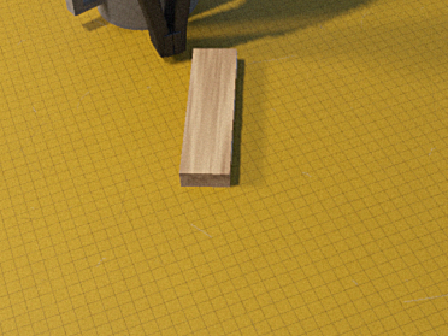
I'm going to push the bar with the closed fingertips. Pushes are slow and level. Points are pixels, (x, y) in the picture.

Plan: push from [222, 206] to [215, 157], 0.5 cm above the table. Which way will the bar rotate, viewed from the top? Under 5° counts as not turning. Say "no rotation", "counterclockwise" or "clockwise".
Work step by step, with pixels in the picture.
In the picture, it goes mostly up.
The center of mass is at [210, 113].
The push's line passes through the center of mass.
Pushing up, through the center of mass, slides it with almost no turn.
Answer: no rotation
